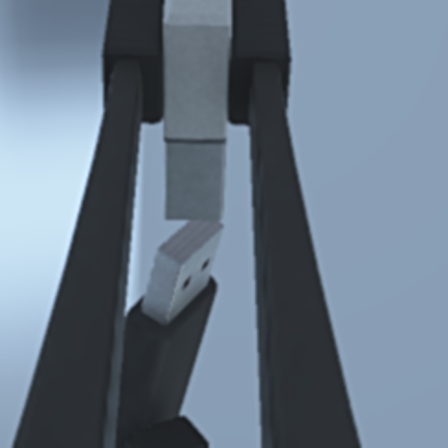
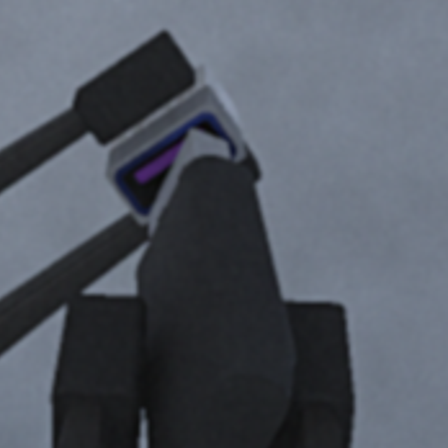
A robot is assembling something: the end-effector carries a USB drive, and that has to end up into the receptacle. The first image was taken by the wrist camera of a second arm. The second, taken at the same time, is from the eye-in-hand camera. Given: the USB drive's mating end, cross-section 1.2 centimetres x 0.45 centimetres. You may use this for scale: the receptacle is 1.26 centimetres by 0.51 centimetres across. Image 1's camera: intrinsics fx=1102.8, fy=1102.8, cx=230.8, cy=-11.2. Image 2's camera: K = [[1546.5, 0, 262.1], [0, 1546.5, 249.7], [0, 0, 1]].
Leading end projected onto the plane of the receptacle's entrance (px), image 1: [193, 173]
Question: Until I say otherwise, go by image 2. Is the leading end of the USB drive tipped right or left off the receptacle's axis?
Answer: Left
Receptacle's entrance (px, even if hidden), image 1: [194, 180]
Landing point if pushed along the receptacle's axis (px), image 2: [186, 158]
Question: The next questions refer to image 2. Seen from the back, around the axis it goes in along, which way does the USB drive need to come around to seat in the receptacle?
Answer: Clockwise
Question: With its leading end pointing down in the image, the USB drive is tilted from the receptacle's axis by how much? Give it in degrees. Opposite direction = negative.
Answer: -11.8
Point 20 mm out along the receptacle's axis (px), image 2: [175, 204]
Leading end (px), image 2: [187, 180]
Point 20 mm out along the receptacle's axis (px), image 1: [191, 283]
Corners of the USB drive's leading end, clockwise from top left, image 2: [190, 127], [228, 141], [183, 232], [147, 218]
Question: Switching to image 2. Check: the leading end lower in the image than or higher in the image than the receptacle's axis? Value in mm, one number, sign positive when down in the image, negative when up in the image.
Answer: -0.7
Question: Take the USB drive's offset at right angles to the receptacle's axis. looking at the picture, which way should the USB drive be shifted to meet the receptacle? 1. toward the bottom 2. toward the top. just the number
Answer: 1
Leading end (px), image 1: [191, 236]
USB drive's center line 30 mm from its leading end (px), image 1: [150, 382]
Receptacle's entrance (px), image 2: [175, 164]
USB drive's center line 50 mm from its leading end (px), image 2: [223, 432]
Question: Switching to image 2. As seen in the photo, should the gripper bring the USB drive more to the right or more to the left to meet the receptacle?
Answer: It should bring it more to the left.
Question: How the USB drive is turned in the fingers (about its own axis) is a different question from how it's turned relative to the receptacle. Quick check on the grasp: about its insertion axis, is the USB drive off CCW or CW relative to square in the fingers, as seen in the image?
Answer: CW
